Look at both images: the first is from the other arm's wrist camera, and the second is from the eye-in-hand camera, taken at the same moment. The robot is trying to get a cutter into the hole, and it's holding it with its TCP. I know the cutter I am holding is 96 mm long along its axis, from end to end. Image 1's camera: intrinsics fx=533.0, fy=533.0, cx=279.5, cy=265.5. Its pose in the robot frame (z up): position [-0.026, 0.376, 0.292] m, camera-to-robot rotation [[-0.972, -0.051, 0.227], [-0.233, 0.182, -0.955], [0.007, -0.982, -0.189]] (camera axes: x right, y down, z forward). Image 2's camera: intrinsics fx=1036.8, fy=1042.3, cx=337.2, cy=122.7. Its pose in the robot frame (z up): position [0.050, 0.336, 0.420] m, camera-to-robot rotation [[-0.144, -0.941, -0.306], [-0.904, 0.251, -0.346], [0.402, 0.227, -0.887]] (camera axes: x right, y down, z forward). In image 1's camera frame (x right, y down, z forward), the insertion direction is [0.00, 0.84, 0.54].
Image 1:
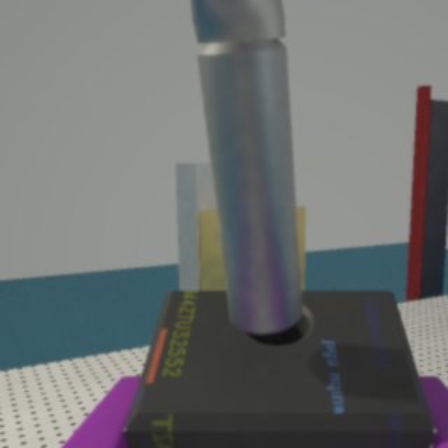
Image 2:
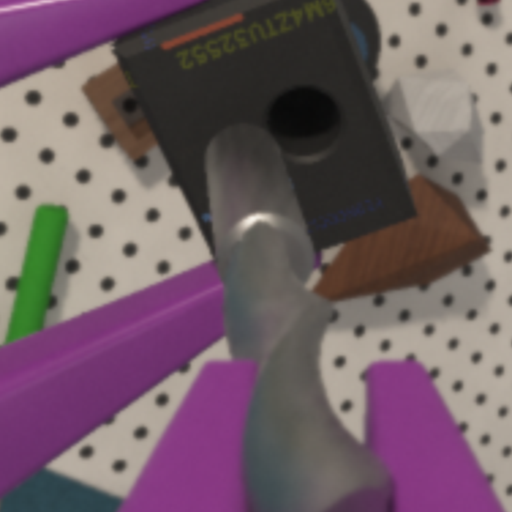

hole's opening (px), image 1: [277, 320]
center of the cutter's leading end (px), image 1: [266, 319]
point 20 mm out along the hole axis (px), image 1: [276, 229]
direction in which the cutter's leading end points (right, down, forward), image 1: [0.07, 0.90, 0.42]
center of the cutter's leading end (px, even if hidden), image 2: [242, 157]
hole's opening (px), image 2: [304, 124]
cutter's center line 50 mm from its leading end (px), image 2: [272, 288]
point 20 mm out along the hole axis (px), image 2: [307, 175]
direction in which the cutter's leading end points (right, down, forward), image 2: [-0.16, -0.27, 0.95]
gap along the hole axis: 8 mm
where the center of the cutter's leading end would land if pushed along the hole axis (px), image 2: [244, 137]
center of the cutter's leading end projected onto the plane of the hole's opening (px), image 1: [267, 357]

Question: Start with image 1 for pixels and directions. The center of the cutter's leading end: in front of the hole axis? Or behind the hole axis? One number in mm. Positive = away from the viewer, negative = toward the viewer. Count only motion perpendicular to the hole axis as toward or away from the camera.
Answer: -10

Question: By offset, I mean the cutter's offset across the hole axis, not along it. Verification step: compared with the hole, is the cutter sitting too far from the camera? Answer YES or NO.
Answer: NO

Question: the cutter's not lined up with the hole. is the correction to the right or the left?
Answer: to the right

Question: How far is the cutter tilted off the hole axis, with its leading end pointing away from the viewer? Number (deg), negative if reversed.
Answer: -8

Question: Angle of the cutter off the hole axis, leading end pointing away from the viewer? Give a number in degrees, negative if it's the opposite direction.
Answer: -8

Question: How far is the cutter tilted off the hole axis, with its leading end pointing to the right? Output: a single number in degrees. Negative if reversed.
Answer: 4

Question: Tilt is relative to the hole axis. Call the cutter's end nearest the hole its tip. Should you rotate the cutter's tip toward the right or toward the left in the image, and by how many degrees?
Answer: Toward the left, 4°
